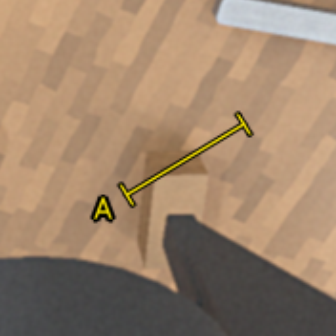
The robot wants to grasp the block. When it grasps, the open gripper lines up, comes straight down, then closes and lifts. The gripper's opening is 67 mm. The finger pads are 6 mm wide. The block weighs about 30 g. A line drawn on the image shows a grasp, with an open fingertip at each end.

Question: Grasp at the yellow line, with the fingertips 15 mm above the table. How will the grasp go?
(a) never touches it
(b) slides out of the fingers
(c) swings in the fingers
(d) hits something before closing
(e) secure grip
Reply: b
